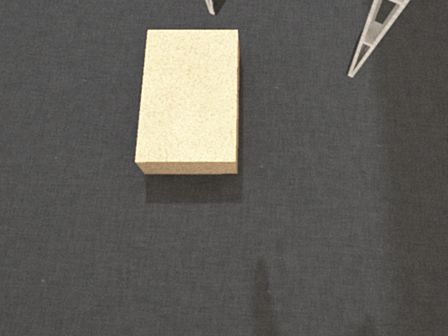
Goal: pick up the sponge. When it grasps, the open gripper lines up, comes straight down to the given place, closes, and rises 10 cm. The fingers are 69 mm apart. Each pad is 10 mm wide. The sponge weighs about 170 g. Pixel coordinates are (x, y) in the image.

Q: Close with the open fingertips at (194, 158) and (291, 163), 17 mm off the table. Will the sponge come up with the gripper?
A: No.
